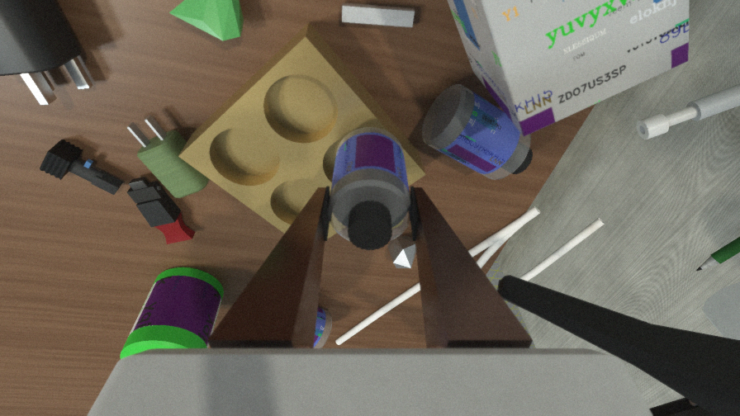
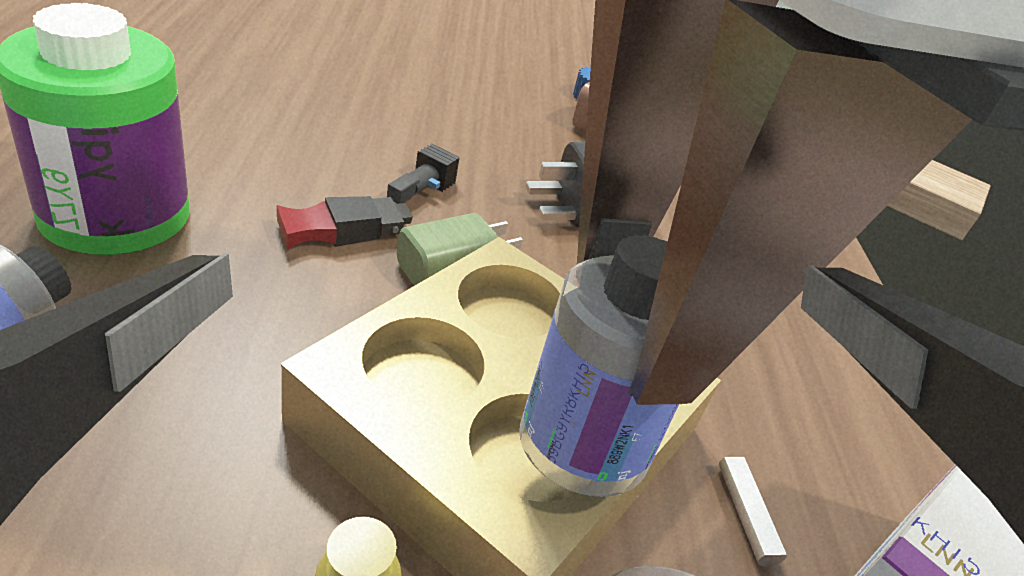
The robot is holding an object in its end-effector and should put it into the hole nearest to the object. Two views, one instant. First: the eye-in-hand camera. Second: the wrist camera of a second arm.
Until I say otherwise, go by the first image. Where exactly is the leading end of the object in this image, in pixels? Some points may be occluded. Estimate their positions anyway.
(369, 156)
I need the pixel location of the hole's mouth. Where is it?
(355, 164)
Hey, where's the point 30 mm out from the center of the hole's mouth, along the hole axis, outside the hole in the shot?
(357, 193)
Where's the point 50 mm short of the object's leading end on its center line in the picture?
(369, 208)
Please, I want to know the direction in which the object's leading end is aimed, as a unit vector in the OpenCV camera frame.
[0.00, -0.61, 0.79]
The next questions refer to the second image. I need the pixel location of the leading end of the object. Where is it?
(583, 446)
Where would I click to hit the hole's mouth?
(534, 444)
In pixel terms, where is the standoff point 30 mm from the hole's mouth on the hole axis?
(556, 378)
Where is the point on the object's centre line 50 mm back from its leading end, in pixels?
(633, 316)
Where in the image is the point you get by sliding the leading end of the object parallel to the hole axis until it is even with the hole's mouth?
(575, 464)
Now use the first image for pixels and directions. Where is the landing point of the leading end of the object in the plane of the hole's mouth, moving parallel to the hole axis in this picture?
(369, 148)
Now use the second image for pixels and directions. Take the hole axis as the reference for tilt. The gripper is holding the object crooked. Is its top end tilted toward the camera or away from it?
away
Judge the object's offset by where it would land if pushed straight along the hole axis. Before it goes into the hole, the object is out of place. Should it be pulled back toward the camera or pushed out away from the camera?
Pushed out
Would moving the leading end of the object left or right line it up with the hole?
Left
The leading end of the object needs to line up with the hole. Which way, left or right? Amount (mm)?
Left, 14 mm
